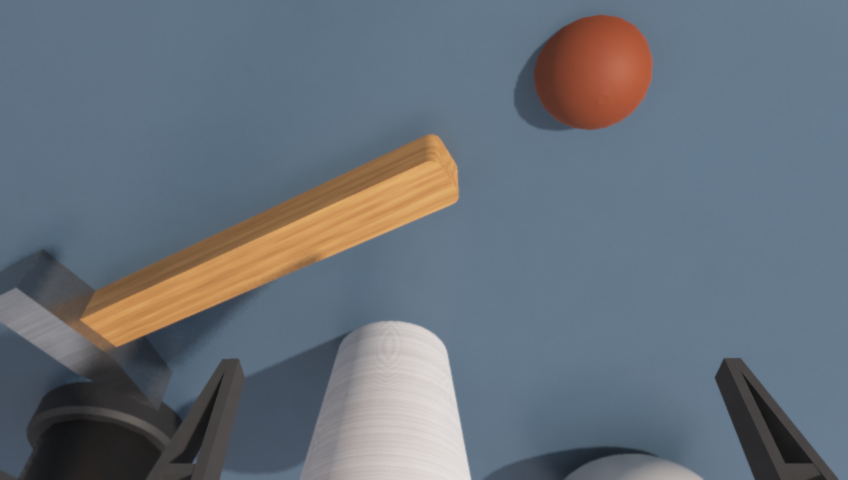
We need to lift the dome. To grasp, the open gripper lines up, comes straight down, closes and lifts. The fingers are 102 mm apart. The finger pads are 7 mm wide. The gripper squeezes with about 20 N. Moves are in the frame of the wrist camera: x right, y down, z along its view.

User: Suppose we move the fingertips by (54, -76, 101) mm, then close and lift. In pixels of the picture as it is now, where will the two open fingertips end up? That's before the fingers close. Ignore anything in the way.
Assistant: (462, 110) and (736, 108)

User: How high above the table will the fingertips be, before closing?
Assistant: 18 mm

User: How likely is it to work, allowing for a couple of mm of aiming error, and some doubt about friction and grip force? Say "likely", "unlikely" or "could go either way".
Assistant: unlikely

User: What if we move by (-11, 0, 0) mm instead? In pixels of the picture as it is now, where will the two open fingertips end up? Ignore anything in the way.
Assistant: (188, 368) and (665, 368)
